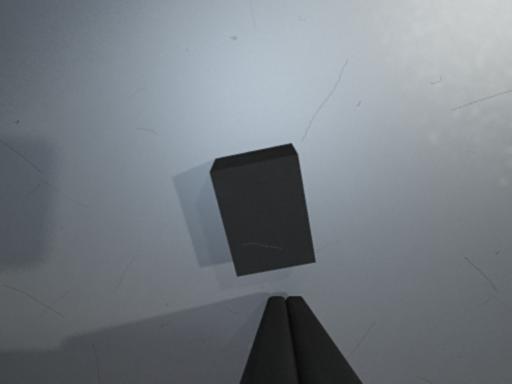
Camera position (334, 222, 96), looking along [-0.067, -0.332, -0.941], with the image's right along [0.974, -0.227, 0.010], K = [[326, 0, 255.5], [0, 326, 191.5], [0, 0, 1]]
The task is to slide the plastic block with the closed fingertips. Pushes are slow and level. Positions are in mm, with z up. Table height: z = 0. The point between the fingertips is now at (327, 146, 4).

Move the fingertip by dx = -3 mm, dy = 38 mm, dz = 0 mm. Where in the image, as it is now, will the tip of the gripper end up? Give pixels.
(251, 213)

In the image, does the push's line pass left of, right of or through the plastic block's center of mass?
Left of it

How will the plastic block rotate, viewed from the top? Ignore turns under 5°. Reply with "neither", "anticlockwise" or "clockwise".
clockwise
